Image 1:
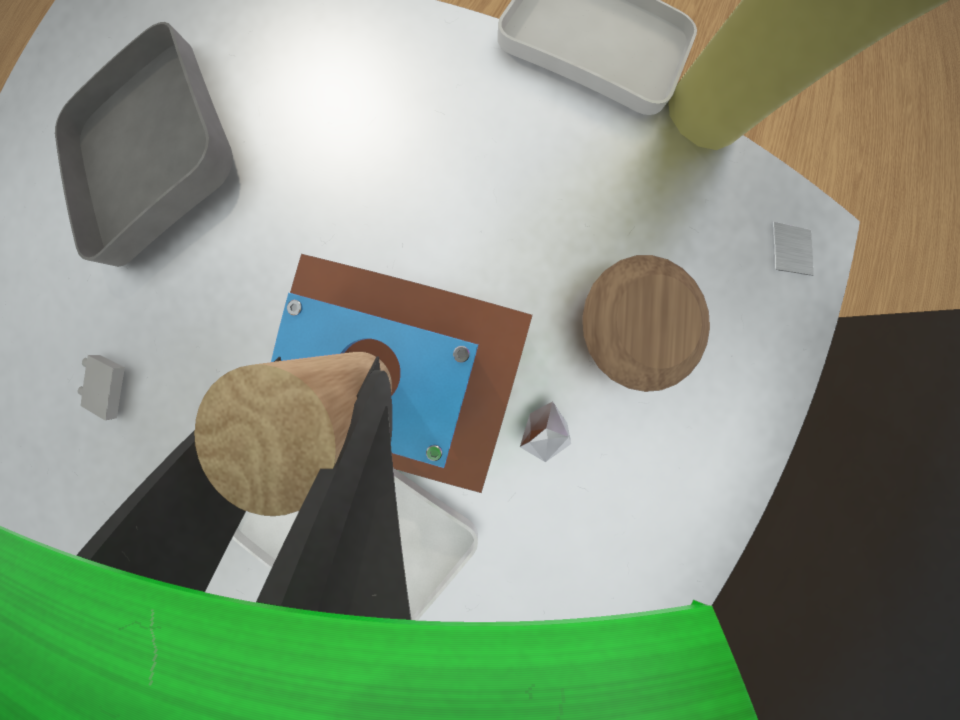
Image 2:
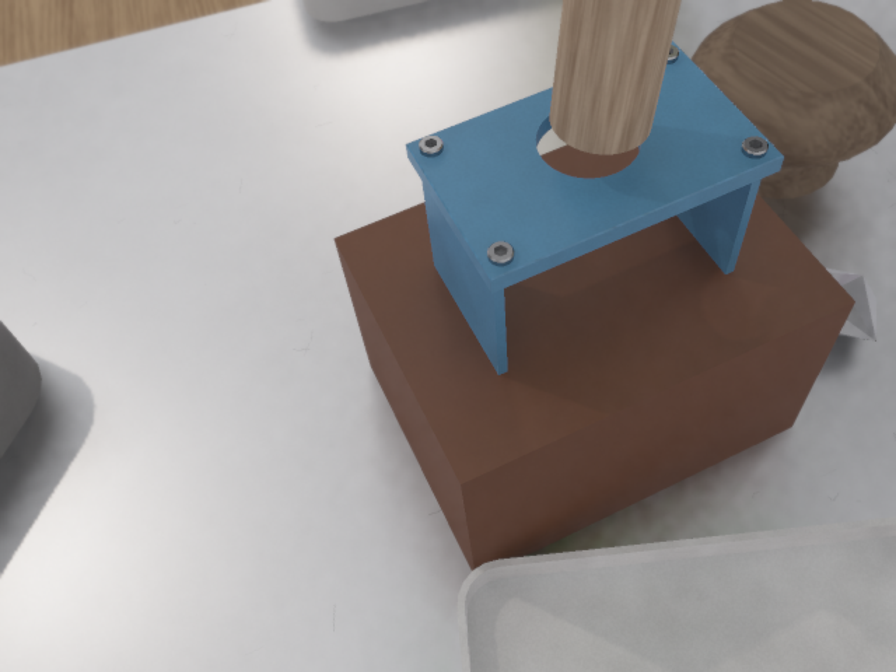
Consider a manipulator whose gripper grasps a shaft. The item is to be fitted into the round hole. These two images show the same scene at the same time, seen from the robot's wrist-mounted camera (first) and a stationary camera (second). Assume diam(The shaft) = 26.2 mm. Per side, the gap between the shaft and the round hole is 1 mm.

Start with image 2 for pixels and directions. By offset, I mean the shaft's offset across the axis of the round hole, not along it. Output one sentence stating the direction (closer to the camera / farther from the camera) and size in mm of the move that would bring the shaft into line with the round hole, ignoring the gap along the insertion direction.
Move it 3.6 mm farther from the camera.
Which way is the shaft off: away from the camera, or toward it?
toward
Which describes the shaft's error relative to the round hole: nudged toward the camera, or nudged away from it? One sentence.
It's nudged toward the camera.
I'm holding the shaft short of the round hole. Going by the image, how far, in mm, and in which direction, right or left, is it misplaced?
2.7 mm, right
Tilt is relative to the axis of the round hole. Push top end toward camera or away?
toward
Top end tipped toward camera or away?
away
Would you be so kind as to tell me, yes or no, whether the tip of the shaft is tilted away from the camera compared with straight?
No
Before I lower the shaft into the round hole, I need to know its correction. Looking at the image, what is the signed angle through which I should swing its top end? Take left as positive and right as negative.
4°
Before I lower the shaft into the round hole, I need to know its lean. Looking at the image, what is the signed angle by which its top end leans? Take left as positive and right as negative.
-4°
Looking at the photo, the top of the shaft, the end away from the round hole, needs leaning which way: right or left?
left
